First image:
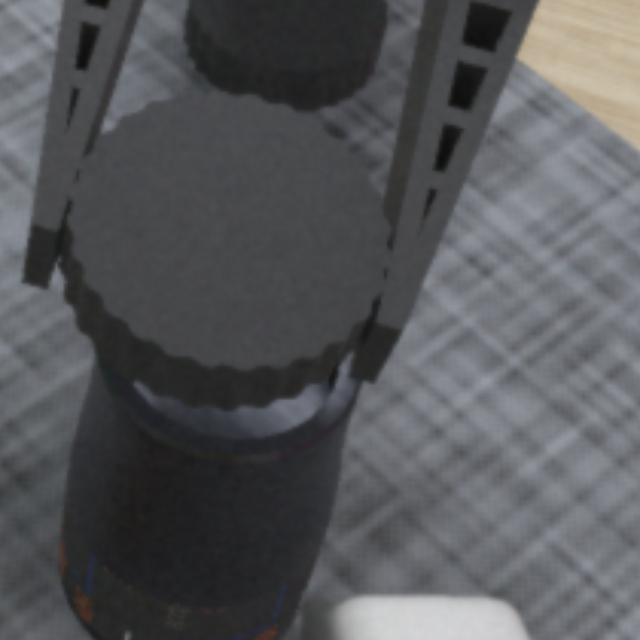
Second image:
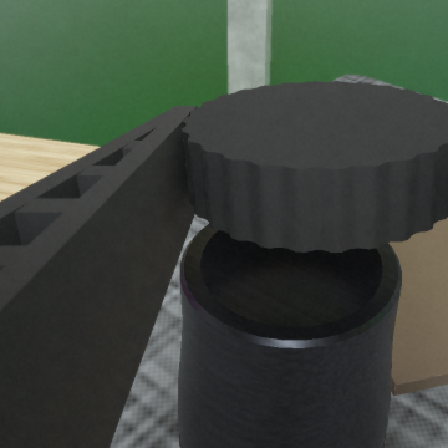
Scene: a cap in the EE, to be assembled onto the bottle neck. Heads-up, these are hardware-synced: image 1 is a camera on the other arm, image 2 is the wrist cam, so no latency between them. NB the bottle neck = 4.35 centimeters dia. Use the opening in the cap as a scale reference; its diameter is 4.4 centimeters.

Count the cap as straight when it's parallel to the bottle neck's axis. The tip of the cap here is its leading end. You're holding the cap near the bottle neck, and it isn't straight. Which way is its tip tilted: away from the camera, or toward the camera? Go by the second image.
toward
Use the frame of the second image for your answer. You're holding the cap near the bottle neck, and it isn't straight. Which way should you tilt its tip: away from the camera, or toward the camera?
away
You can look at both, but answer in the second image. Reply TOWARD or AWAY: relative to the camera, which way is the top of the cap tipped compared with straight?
AWAY
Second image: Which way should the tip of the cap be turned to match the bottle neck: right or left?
Left
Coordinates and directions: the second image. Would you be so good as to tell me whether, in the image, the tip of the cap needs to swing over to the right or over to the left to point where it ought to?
It needs to swing 4° over to the left.
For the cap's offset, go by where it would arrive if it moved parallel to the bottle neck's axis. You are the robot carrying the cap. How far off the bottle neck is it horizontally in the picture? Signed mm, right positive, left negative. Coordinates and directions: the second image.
+4.8 mm
